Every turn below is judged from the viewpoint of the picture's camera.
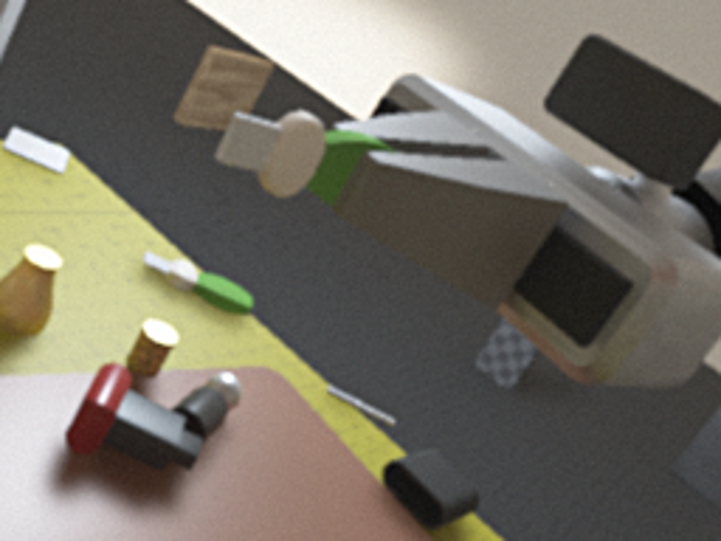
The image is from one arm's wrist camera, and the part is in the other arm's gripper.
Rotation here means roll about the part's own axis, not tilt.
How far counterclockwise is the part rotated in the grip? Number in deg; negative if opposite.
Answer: +5
